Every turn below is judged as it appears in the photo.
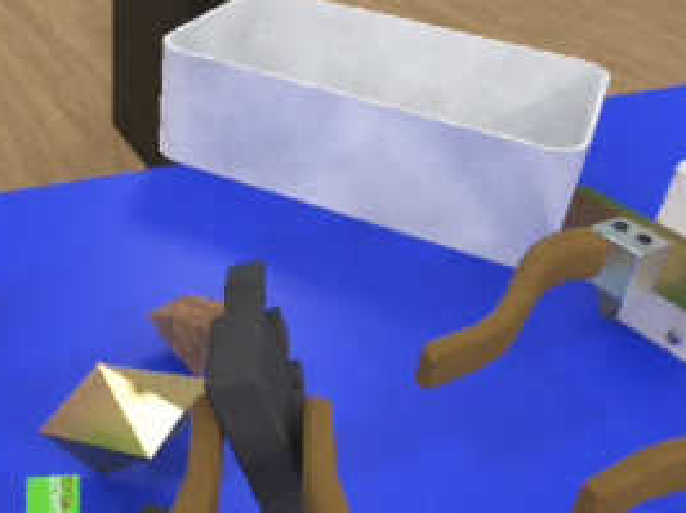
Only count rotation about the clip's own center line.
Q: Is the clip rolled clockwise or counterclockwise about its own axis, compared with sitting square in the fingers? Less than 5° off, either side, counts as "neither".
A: Counterclockwise
